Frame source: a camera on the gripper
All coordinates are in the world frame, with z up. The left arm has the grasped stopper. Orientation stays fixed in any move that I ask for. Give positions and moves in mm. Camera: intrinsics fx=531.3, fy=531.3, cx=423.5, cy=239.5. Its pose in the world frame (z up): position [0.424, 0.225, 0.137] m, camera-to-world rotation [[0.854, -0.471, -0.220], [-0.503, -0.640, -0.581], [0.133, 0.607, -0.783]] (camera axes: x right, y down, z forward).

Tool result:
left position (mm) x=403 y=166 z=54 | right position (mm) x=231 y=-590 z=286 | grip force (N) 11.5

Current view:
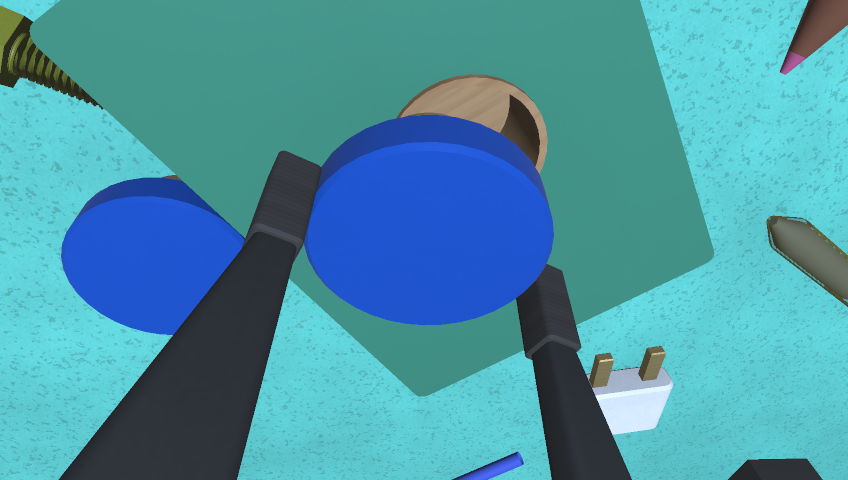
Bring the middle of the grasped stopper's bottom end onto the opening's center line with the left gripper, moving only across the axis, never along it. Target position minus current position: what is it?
x=8 y=-5 z=0
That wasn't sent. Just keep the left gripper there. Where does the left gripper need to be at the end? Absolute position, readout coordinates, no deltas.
x=403 y=166 z=54
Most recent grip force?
11.5 N
